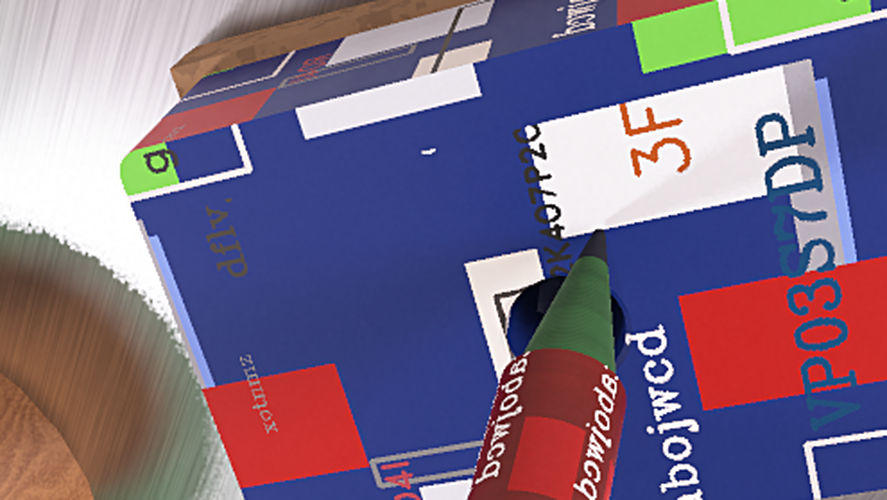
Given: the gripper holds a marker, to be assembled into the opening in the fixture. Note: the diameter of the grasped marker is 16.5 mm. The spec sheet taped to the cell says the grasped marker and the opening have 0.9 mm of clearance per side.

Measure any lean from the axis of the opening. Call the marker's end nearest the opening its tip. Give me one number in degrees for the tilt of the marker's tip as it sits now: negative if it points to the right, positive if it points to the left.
-7°

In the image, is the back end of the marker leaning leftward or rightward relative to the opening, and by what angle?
Leftward, 7°

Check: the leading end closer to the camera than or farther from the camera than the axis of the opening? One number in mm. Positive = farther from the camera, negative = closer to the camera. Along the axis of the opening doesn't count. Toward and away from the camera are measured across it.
-17

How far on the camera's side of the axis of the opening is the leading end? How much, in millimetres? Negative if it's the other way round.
17

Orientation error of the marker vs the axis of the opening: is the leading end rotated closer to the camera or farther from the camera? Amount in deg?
closer, 18 degrees

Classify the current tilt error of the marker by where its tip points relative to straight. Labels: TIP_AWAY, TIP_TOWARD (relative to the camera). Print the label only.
TIP_TOWARD
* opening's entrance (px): [565, 332]
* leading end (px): [599, 232]
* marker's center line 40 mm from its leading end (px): [553, 433]
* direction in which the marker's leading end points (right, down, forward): [0.29, -0.68, 0.67]
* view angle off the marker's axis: 40 degrees
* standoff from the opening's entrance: 1 mm
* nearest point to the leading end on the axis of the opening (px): [565, 336]
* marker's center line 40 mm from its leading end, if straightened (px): [596, 358]
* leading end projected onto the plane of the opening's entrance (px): [599, 229]
